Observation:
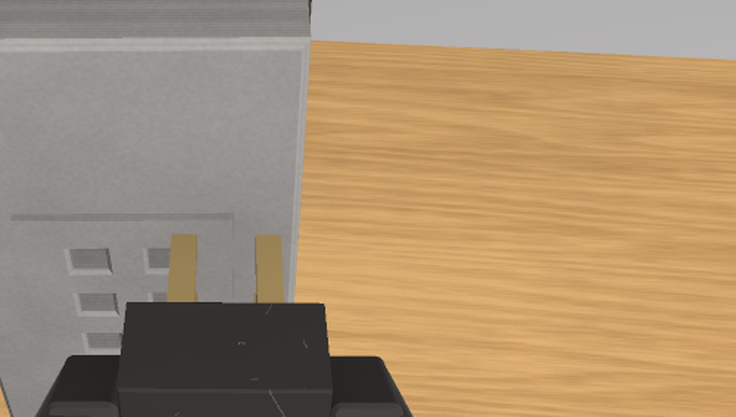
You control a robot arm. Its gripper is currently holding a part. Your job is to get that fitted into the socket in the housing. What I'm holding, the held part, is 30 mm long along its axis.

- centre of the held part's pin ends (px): (225, 300)
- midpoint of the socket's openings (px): (133, 305)
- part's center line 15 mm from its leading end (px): (225, 384)
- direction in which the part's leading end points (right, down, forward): [0.00, -0.58, 0.82]
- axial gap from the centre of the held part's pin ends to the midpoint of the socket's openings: 0.63 cm
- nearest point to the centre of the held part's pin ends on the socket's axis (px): (130, 339)
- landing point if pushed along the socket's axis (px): (226, 265)
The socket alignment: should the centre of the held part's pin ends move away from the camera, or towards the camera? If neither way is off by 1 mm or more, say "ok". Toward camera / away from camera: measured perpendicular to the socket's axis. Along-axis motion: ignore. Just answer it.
away
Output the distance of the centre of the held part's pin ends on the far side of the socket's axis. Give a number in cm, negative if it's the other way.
-1.20
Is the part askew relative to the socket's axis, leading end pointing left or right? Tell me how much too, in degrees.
right, 1°
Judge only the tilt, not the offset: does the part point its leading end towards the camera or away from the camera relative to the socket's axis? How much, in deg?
away, 9°
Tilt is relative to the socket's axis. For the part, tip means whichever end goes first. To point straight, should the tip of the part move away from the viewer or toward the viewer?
toward
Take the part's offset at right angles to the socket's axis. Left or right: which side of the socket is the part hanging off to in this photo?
right
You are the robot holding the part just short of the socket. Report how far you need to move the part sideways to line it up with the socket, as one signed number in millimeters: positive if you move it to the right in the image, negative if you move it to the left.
-14.5 mm
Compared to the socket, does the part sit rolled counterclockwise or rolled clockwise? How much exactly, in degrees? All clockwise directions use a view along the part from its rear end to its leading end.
clockwise, 1°
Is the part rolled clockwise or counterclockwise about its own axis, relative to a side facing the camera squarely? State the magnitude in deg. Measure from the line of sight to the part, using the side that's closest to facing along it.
0°
